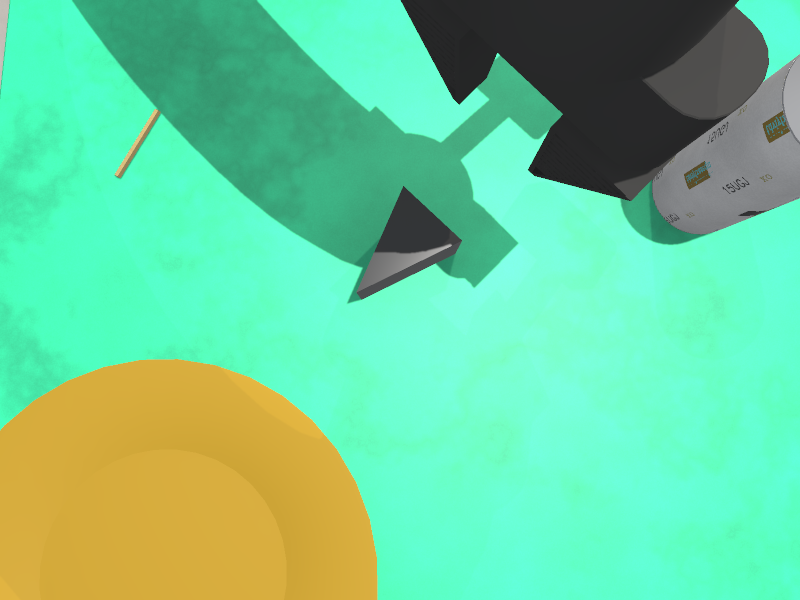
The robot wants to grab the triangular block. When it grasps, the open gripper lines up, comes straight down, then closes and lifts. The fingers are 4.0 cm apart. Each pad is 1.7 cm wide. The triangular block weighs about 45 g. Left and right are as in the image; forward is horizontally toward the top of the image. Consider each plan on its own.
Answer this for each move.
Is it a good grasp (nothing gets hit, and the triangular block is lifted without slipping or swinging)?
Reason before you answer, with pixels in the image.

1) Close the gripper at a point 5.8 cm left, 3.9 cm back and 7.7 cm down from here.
Open fingertips: (351, 220) and (403, 272)
Their height above the table: 2.5 cm
Way in: a finger hits the triangular block at (418, 259).
Answer: No.

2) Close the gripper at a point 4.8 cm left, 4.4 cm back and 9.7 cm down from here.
Open fingertips: (370, 236) and (419, 285)
Their height above the table: 0.6 cm
Way in: clear.
The fingers overlap it by 3.6 cm from their tips.
Width at the pads: 3.0 cm
Once gripped, the pads press on it about 20° from head-on.
Weight: about 45 g
Center of mass: (407, 246), 0.9 cm horizontally from the middle of where it's gripped
The pads can hold that.
Answer: Yes.

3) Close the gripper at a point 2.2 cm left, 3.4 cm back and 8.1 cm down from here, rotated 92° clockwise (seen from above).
Open fingertips: (415, 262) and (468, 213)
Their height above the table: 2.2 cm
Way in: a finger hits the triangular block at (405, 244).
Answer: No.

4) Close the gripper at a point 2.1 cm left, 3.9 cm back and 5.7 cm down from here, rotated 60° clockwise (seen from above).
Open fingertips: (438, 276) and (458, 201)
Their height above the table: 4.6 cm
Way in: clear.
Between the pads: nothing. They close 0.3 cm short of it.
Answer: No.

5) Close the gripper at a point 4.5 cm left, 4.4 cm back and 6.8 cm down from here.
Open fingertips: (373, 227) and (427, 280)
Their height above the table: 3.5 cm
Way in: clear.
The fingers overlap it by 0.8 cm from their tips.
Width at the pads: 2.8 cm
Once gripped, the pads press on it about 20° from head-on.
Weight: about 45 g
Center of mass: (407, 246), 0.7 cm horizontally from the middle of where it's gripped
The pads can hold that.
Answer: Yes.

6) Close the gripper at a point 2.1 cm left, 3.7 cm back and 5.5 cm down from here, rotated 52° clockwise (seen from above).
Open fingertips: (443, 274) and (452, 196)
Their height above the table: 4.7 cm
Way in: clear.
Between the pads: nothing. They close 0.5 cm short of it.
Answer: No.
